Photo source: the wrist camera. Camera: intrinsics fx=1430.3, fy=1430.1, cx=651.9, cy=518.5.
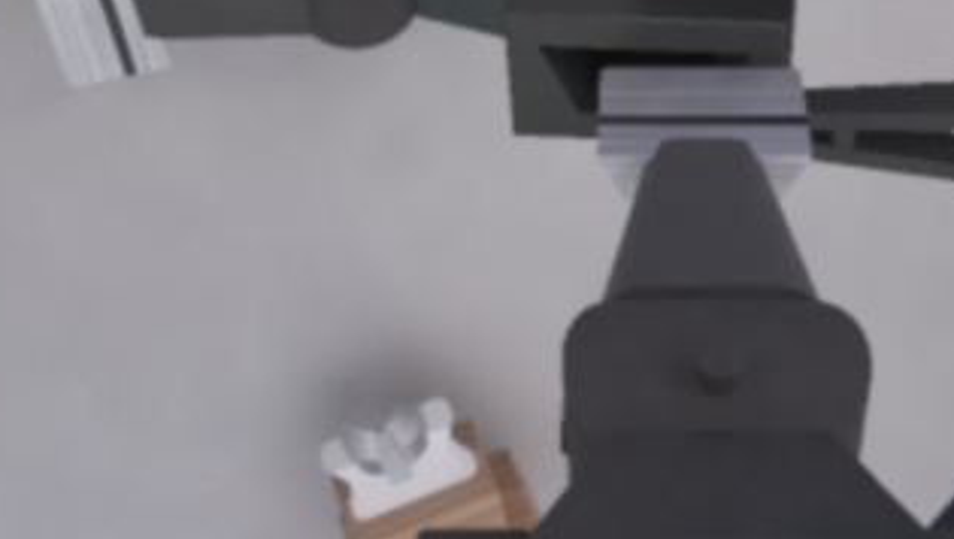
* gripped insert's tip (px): (699, 95)
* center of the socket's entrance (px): (644, 83)
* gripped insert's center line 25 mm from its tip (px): (704, 212)
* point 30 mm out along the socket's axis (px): (623, 223)
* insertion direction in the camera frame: [0.07, -0.73, 0.68]
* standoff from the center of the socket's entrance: 1.6 mm
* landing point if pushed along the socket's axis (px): (700, 89)
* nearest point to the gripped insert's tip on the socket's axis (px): (643, 89)
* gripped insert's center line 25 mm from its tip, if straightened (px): (688, 212)

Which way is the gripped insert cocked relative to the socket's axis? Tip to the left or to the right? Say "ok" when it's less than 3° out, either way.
left

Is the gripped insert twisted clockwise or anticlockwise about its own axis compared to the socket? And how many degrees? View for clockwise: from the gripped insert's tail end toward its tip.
0°

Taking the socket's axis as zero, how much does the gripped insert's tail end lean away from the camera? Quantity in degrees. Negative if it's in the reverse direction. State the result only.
-1

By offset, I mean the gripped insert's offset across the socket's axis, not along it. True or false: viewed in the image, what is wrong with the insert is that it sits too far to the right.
True
